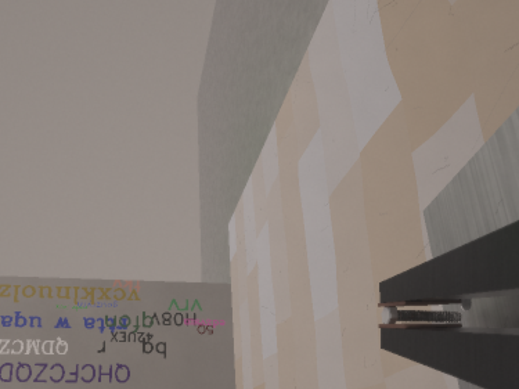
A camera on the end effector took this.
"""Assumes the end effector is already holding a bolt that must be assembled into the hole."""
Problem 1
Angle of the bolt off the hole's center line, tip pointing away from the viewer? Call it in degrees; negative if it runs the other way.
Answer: 0
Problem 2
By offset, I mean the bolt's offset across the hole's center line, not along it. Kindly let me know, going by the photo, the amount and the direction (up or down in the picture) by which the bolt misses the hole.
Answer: Down, 3.6 mm
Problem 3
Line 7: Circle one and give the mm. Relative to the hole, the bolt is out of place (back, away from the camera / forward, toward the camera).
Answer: Forward, toward the camera, 1.7 mm
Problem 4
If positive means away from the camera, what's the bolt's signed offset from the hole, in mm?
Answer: -1.7 mm
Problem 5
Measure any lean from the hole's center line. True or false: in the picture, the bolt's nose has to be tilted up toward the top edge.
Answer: True
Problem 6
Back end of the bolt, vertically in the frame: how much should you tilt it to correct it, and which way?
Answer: 3°, down
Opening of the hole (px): (465, 302)
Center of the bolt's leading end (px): (458, 317)
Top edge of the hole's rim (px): (465, 294)
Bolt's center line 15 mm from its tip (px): (397, 315)
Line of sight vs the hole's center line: 58°
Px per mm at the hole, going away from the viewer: 2.5
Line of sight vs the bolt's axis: 59°
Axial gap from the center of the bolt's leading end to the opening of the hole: 2.8 mm
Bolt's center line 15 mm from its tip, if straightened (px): (397, 318)
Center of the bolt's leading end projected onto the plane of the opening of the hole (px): (470, 316)
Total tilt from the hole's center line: 3°
